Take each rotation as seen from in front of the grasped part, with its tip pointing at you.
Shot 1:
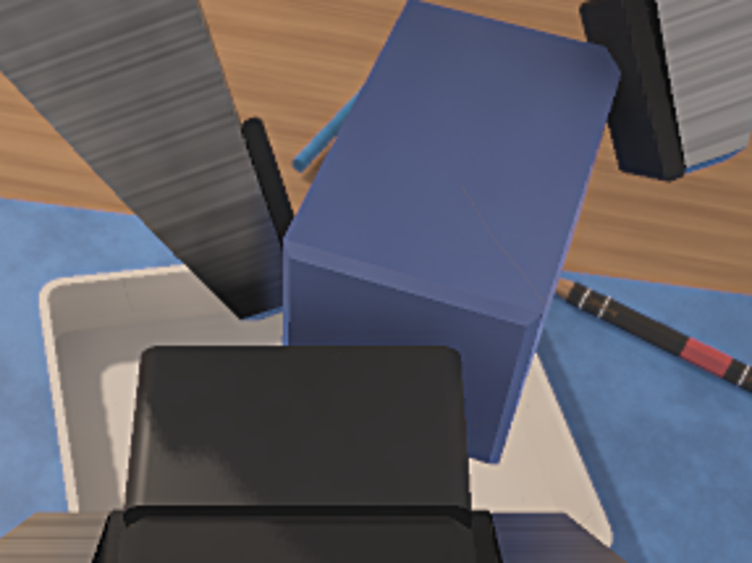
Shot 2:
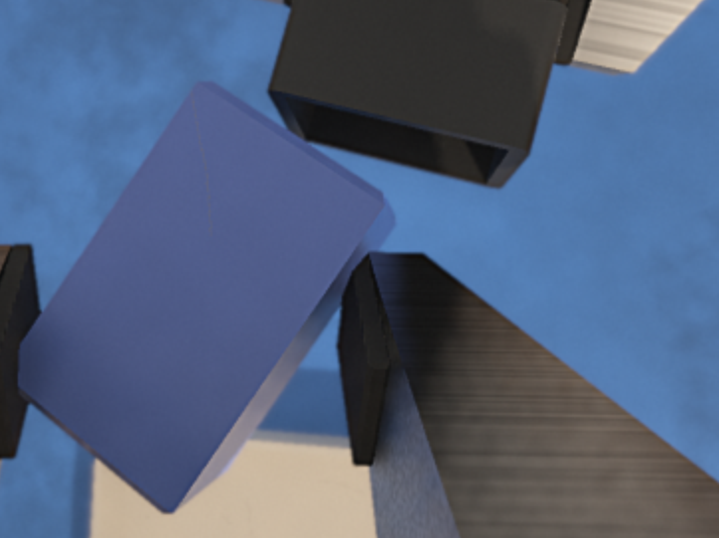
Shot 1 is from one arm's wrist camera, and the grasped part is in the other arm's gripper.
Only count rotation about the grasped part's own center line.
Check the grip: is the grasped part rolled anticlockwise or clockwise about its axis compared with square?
clockwise
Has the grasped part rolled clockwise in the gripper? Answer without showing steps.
yes
